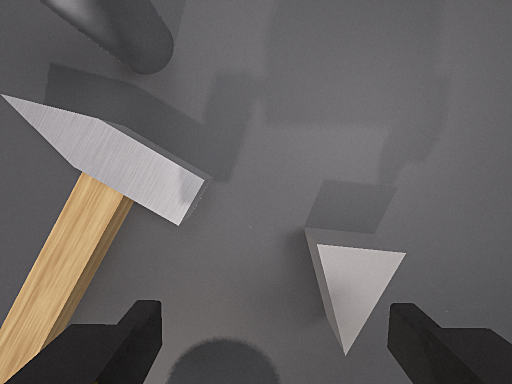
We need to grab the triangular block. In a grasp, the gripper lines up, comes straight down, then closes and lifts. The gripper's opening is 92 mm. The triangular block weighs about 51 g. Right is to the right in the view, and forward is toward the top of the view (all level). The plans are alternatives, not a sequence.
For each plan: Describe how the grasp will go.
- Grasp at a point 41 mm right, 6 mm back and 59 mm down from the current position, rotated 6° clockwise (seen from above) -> It's held firmly, and lifts cleanly.
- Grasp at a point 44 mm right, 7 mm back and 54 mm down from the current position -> It's held firmly, and lifts cleanly.
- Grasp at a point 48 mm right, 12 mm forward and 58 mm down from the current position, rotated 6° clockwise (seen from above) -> It's held firmly, and lifts cleanly.
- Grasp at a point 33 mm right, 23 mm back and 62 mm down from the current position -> It's held firmly, and lifts cleanly.
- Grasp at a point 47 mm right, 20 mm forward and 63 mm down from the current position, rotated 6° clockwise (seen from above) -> It's held firmly, and lifts cleanly.
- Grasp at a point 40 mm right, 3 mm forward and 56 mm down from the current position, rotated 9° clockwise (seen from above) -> It's held firmly, and lifts cleanly.
